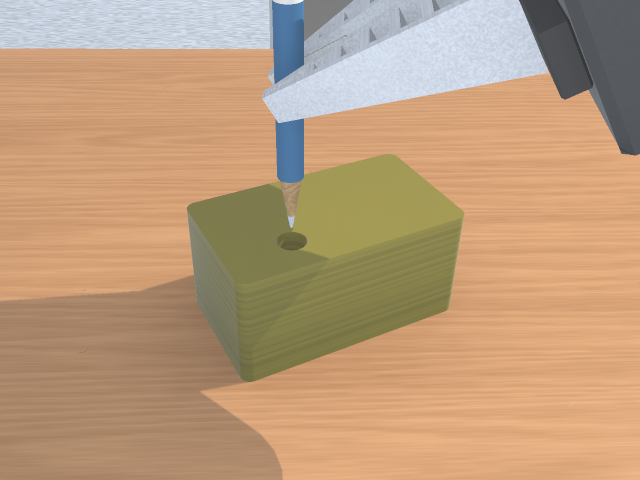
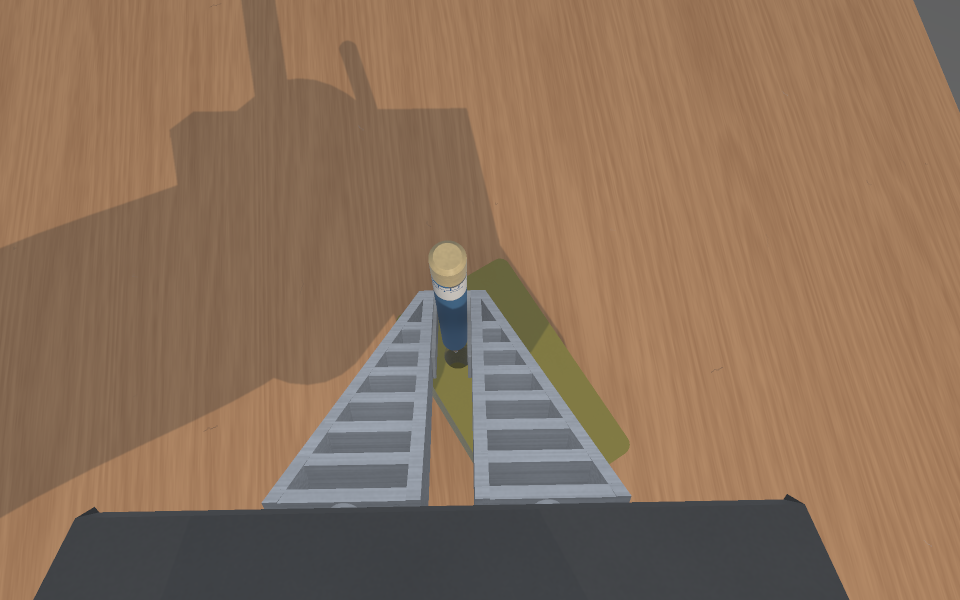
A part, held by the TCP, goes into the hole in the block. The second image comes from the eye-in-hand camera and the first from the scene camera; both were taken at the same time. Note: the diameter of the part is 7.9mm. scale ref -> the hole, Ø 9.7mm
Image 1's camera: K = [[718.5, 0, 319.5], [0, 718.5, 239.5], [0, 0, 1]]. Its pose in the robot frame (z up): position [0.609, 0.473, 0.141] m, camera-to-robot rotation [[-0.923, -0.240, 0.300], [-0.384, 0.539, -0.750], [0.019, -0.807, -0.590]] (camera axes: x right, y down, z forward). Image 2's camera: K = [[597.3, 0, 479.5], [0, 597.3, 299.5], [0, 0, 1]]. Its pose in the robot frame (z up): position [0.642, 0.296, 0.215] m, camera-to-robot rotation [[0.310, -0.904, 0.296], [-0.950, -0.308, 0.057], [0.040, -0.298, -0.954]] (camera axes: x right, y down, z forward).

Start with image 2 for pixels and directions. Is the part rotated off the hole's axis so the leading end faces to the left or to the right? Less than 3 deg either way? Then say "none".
none

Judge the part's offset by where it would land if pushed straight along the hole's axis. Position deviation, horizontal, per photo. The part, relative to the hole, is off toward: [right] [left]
Left

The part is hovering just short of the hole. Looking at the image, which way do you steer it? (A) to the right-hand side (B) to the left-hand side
A

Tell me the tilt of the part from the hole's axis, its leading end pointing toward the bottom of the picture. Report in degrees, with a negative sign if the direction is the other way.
0

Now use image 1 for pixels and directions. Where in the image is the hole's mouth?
(291, 241)

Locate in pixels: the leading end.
(291, 226)

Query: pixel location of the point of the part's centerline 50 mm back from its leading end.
(289, 74)

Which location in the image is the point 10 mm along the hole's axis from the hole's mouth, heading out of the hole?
(291, 214)

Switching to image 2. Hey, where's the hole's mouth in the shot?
(458, 355)

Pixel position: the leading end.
(456, 351)

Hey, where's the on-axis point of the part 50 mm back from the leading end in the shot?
(452, 309)

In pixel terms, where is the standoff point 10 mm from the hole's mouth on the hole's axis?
(458, 348)

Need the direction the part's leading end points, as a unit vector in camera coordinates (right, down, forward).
[-0.02, 0.30, 0.95]

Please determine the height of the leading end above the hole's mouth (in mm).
6 mm

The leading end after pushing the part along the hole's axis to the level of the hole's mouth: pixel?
(455, 355)

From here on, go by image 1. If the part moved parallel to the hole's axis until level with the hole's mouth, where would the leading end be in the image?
(291, 242)
